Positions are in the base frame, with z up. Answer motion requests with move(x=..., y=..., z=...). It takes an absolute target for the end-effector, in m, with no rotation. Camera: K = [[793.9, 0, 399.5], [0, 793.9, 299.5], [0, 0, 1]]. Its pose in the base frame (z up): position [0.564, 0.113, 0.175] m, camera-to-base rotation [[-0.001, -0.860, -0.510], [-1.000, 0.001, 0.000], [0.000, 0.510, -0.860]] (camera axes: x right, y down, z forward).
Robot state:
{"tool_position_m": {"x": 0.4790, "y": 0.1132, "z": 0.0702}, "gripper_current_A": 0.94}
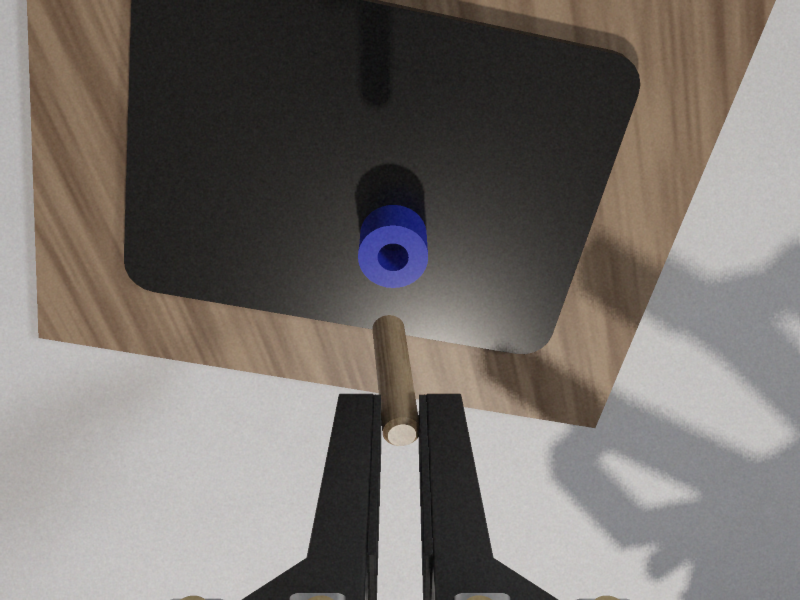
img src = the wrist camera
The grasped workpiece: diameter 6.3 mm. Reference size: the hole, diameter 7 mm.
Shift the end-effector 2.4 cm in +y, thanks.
move(x=0.4790, y=0.1372, z=0.0702)
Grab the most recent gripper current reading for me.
0.94 A
